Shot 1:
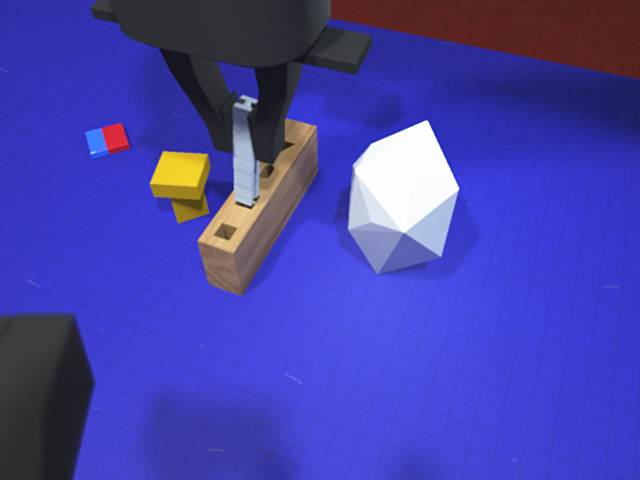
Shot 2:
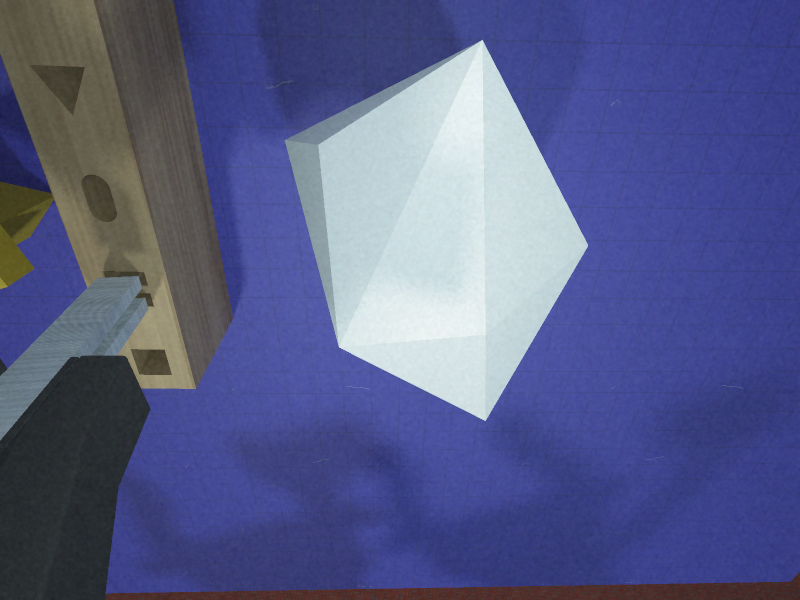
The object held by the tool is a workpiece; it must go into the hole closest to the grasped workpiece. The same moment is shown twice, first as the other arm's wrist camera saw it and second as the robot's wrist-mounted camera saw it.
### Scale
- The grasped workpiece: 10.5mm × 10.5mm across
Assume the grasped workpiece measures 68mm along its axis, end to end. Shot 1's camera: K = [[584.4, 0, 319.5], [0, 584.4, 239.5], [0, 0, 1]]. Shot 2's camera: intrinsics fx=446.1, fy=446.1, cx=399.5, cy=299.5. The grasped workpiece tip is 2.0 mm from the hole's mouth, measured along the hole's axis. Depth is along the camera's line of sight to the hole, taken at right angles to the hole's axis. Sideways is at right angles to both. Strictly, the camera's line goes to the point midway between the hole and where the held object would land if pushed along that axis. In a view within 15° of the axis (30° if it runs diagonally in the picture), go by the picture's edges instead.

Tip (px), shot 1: (246, 197)
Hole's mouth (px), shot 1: (247, 200)
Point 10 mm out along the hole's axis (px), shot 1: (245, 188)
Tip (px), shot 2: (124, 293)
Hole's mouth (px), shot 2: (128, 289)
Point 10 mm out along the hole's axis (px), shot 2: (109, 308)
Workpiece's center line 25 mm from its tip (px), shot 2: (81, 345)
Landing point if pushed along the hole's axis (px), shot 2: (127, 289)
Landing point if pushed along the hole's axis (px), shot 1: (247, 200)

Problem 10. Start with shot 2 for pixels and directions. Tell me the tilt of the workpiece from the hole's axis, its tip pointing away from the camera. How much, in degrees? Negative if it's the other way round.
5.7

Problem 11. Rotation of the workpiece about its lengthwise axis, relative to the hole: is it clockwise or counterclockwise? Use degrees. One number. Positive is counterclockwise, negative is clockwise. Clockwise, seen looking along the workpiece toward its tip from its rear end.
1.3
